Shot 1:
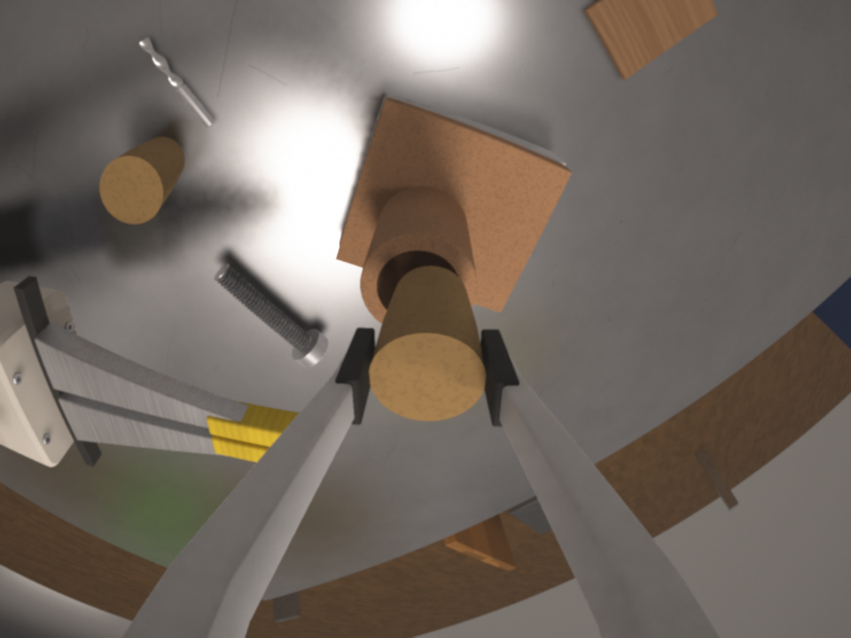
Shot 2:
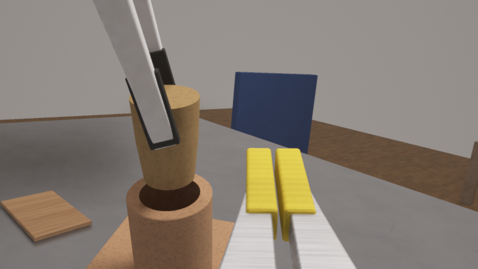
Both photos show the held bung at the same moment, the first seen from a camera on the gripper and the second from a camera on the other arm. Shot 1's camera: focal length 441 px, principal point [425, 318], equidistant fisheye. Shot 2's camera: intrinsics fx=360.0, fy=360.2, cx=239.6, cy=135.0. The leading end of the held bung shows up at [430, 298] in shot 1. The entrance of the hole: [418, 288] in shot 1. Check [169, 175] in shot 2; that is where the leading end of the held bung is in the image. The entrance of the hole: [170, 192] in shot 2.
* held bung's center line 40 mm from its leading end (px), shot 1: [427, 374]
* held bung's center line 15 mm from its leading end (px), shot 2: [168, 149]
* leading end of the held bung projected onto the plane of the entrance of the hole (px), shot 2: [170, 187]
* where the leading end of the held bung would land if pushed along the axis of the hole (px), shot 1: [431, 288]

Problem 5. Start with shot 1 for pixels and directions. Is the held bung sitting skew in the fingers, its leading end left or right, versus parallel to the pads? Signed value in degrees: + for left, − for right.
-1

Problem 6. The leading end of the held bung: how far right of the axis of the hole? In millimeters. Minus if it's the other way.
5

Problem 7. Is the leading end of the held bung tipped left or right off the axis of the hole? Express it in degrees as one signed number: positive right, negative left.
1
